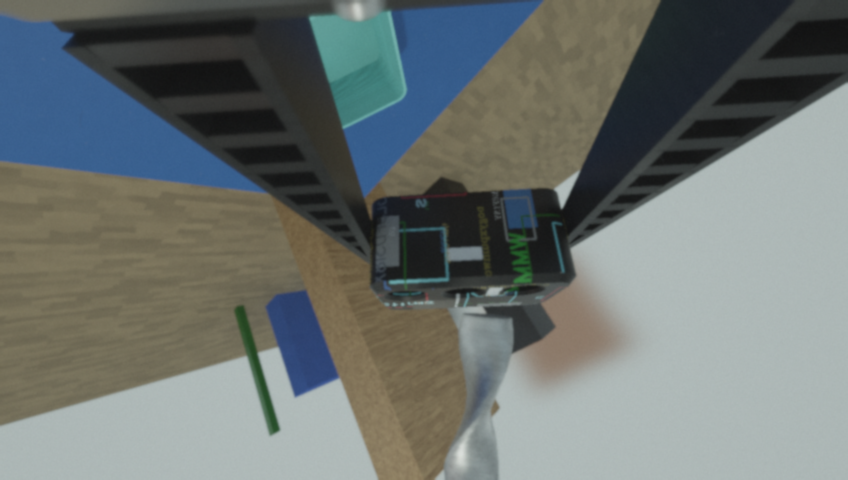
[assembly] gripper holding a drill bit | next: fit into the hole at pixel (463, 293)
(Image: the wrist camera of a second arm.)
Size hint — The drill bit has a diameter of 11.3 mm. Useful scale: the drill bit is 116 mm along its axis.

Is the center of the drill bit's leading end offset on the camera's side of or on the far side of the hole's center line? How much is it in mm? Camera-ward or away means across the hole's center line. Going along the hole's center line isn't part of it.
Camera's side, 30.1 mm
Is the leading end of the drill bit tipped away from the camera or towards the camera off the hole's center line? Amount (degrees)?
Towards, 18 deg
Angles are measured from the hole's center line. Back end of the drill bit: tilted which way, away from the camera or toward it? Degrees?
Away from the camera, 18°
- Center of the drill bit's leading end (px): [487, 315]
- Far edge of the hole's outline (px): [464, 297]
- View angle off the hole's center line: 78 deg
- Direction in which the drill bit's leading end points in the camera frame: [0.11, -0.99, 0.05]
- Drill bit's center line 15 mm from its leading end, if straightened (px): [496, 395]
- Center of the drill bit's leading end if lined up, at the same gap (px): [466, 332]
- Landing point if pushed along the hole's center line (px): [481, 262]
